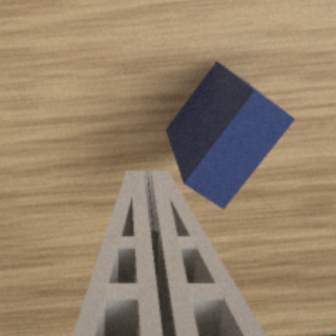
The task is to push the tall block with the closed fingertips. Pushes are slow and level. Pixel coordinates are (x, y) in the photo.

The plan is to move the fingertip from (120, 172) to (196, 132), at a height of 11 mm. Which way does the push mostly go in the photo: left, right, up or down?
right

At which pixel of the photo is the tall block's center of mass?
(219, 125)

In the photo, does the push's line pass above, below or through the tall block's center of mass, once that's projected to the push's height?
Below it

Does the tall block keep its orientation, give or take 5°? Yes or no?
No
